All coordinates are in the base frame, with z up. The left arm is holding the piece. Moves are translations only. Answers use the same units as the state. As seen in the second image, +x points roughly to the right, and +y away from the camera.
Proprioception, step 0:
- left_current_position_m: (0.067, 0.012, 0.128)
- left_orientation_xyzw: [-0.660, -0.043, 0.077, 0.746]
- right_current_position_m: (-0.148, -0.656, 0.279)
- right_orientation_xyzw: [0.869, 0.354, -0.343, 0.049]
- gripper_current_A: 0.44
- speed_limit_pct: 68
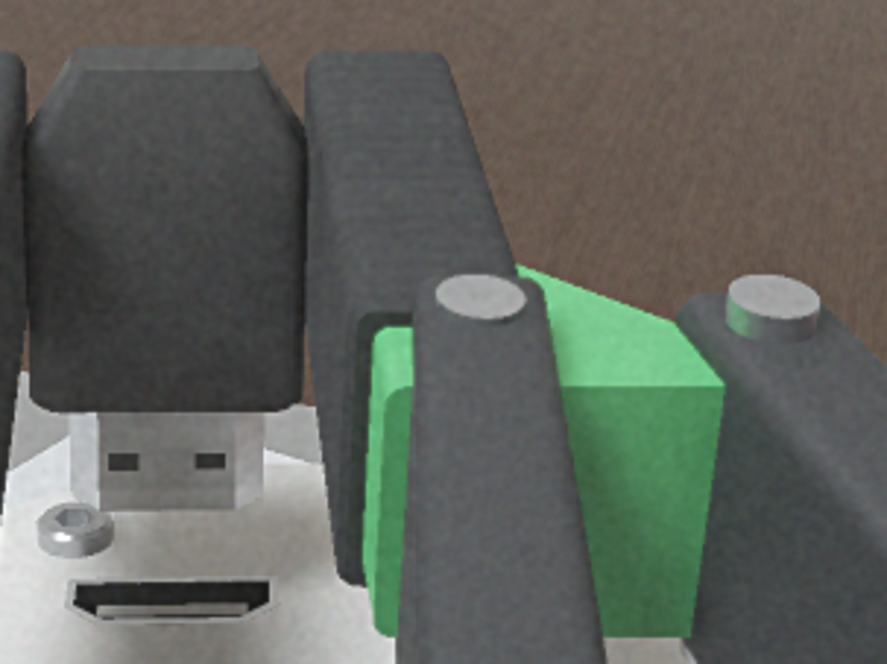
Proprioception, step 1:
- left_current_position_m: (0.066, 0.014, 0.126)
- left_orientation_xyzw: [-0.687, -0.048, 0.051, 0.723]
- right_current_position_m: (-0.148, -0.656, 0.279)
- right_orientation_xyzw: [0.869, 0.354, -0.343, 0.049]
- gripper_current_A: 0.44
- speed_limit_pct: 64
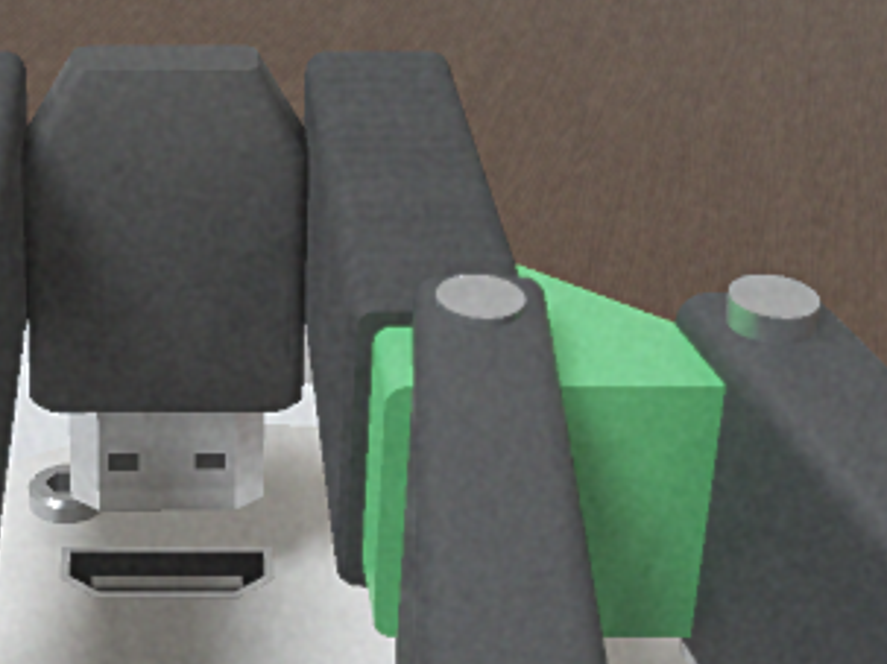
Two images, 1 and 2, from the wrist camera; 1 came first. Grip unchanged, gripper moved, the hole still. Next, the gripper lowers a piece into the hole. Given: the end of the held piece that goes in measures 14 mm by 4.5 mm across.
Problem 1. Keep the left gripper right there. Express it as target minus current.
(0.000, 0.000, 0.000)

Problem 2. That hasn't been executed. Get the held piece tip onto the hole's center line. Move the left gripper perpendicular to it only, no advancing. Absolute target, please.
(0.066, 0.014, 0.126)

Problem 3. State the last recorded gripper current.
0.44 A
